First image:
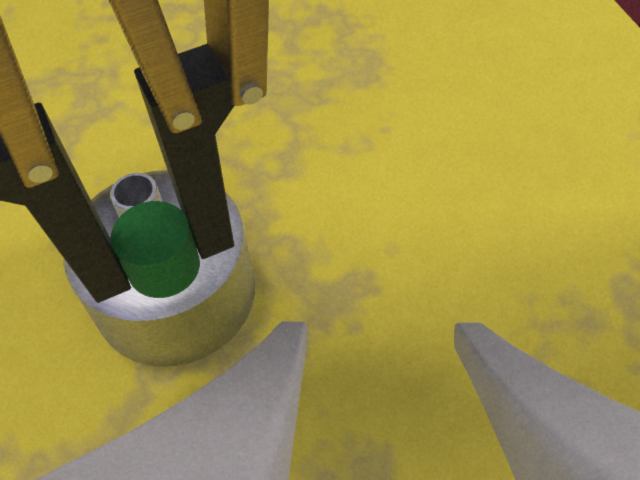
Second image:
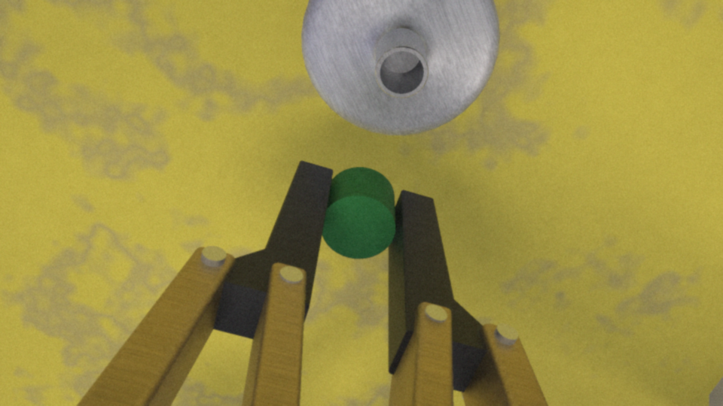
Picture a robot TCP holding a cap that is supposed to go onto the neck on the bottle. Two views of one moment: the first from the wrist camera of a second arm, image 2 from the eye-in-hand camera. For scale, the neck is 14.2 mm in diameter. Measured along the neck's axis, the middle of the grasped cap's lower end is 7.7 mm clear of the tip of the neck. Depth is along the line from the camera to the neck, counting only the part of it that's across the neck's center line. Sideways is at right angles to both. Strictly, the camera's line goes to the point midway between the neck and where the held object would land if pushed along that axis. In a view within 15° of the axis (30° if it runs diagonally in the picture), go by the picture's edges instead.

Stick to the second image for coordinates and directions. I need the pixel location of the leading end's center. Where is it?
(360, 197)

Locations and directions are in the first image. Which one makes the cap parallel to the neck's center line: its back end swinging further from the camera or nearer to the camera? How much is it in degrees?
0°

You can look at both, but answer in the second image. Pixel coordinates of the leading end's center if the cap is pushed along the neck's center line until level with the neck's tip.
(361, 184)

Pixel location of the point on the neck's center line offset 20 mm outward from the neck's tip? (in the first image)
(115, 146)

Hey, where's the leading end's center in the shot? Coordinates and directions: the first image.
(164, 267)

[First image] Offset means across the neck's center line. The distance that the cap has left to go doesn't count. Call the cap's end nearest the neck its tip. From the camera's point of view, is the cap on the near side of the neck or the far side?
The near side.

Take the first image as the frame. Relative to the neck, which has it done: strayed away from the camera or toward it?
toward

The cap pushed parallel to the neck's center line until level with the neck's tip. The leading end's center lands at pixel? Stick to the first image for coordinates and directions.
(170, 281)

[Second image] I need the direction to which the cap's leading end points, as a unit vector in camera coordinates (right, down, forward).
[0.03, -0.50, 0.87]

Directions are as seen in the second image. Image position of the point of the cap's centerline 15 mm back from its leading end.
(358, 225)

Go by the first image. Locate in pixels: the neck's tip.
(133, 190)

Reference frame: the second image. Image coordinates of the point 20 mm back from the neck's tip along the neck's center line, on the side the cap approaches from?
(403, 99)

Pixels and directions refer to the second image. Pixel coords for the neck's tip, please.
(401, 72)

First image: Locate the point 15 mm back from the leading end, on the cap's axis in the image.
(151, 235)

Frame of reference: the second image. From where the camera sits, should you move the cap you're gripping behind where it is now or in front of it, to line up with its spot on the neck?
In front
